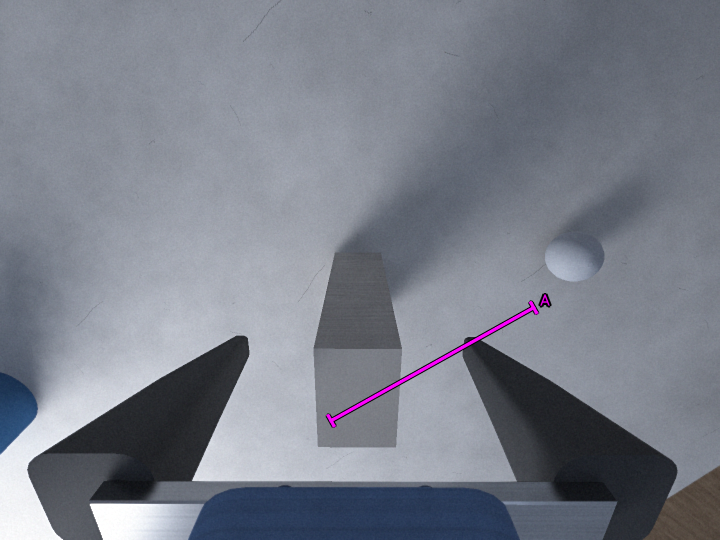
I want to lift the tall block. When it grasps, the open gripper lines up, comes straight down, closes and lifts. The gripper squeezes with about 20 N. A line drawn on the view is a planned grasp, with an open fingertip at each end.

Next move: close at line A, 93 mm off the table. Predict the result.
A finger catches its edge, and pushes it aside.

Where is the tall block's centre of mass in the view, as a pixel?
[357, 324]
